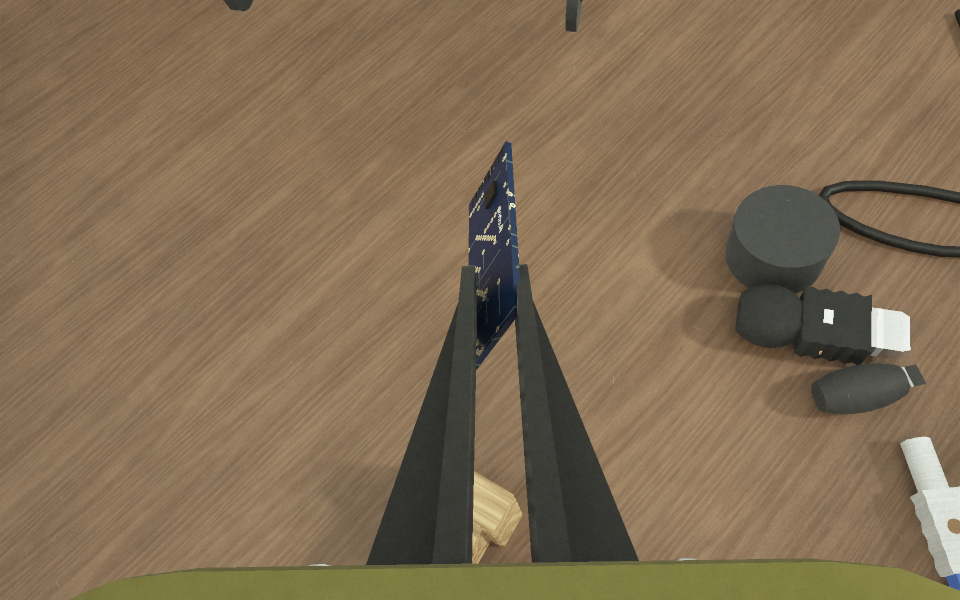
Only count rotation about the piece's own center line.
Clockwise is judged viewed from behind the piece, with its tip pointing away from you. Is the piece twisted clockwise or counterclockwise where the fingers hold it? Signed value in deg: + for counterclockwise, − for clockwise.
-27
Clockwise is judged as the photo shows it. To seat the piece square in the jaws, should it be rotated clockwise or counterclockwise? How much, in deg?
counterclockwise, 27°
